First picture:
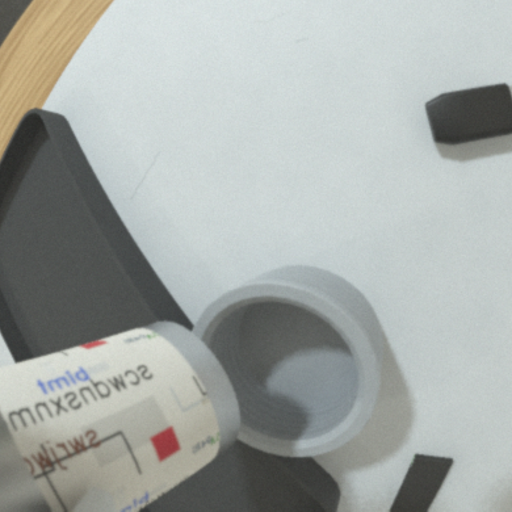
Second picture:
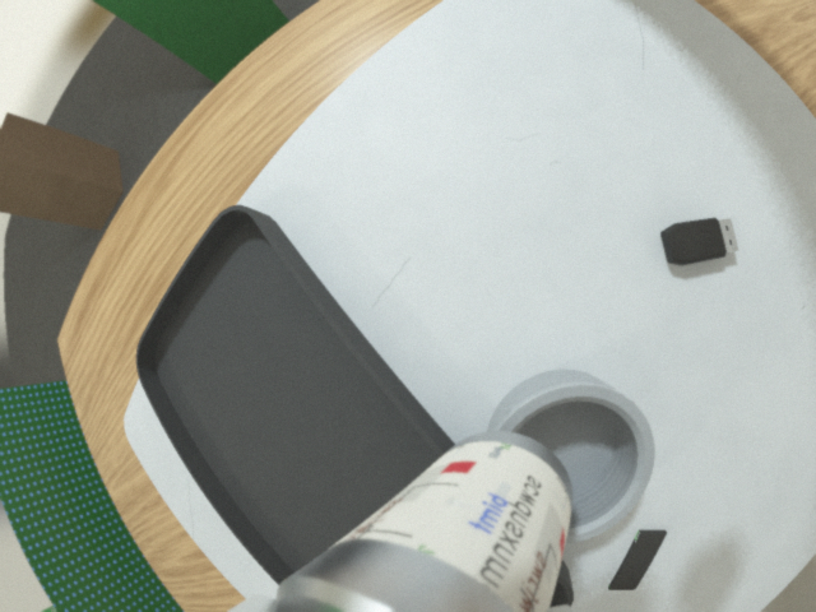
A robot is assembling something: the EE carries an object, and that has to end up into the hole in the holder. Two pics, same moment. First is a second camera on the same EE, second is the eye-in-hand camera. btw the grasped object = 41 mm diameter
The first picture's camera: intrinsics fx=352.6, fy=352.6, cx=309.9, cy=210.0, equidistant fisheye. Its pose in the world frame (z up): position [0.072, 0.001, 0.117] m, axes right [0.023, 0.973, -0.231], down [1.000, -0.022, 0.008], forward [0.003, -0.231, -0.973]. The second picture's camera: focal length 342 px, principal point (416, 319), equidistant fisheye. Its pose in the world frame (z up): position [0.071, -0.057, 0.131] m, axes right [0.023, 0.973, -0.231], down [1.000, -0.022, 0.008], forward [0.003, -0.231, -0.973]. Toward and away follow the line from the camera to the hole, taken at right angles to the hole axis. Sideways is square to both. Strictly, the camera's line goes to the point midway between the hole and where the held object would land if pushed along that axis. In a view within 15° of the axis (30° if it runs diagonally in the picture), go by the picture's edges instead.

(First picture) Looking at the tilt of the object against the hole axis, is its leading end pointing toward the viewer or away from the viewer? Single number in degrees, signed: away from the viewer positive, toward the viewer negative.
-11
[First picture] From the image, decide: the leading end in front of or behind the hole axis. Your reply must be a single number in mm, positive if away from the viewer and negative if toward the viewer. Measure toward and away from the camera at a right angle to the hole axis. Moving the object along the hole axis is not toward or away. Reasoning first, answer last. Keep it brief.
The first picture: leading end at (189, 386), hole at (275, 380)
The second picture: leading end at (502, 493), hole at (572, 473)
Let g be the gap along the axis, d the offset away from the first picture's camera, and s the offset to the right in the first picture
s ≈ -16.4 mm
In the first picture it looks 16.9 mm out along the axis: 0.55 g + 0.82 d + 0.12 s = 16.9
In the second picture it looks -20.5 mm across the axis (right is positive): -0.93 d + 0.37 s = -20.5
Solving: g = 11.2 mm, d = 15.5 mm
Answer: 15.5
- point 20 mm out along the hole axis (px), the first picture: (249, 415)
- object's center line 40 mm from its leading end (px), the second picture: (445, 584)
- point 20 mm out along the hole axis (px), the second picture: (586, 504)
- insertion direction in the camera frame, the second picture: [0.23, -0.01, 0.97]
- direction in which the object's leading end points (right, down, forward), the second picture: [0.48, -0.04, 0.88]
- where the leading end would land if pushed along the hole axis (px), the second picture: (502, 477)
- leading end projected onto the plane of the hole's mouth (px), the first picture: (207, 371)
